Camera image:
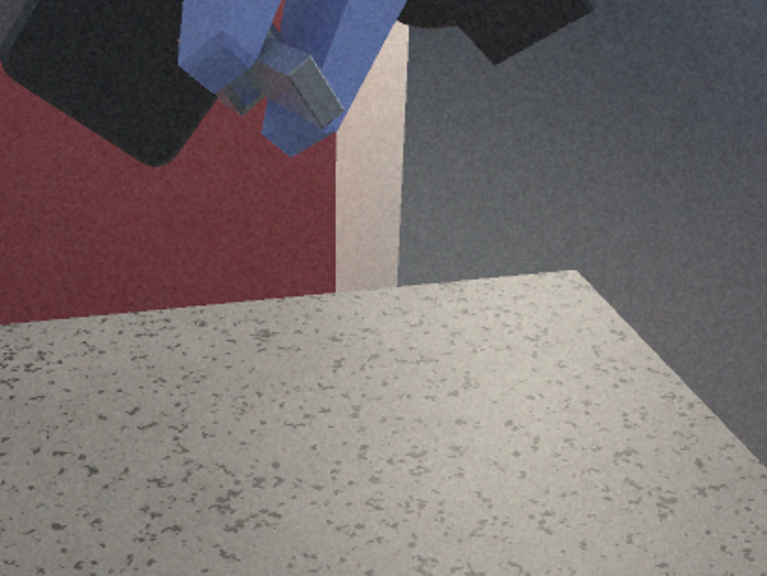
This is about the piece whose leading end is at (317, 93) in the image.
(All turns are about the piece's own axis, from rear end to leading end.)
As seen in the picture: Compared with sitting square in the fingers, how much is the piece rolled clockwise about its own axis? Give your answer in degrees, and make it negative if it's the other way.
14.9
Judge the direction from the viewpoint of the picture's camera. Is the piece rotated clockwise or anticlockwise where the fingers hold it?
clockwise
